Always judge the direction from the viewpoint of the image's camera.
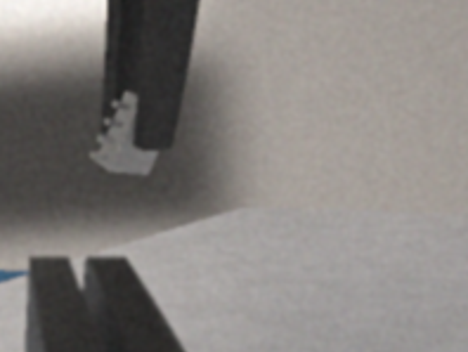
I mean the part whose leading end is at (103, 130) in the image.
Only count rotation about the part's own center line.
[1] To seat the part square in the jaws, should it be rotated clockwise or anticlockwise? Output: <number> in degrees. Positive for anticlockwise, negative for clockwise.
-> 13
